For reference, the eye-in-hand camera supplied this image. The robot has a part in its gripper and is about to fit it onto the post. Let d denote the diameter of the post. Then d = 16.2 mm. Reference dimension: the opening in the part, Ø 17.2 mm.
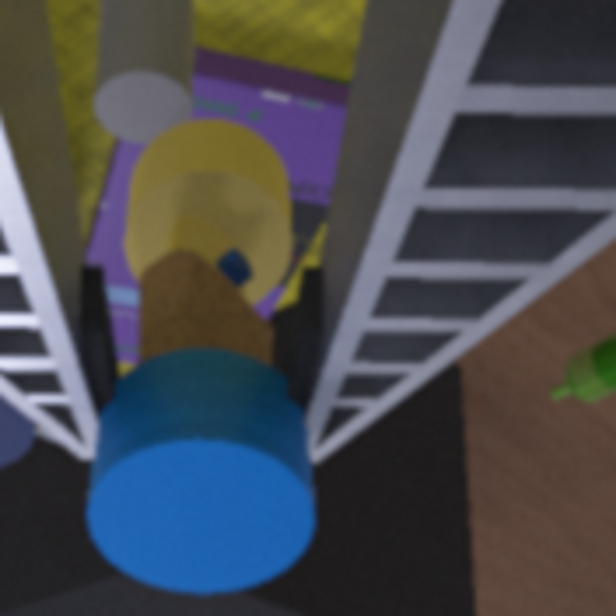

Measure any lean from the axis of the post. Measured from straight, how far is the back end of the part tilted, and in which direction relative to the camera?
19°, toward the camera
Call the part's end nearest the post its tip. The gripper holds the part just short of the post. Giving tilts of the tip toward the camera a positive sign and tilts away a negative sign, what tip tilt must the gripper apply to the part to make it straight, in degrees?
+19°
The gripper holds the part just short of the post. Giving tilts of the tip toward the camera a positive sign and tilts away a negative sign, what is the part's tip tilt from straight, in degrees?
-19°
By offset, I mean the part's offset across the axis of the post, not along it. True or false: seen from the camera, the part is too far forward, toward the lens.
True
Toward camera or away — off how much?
2 mm toward the camera.
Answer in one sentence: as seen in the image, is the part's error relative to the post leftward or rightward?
Its error is rightward.
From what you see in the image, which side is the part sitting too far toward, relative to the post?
The right
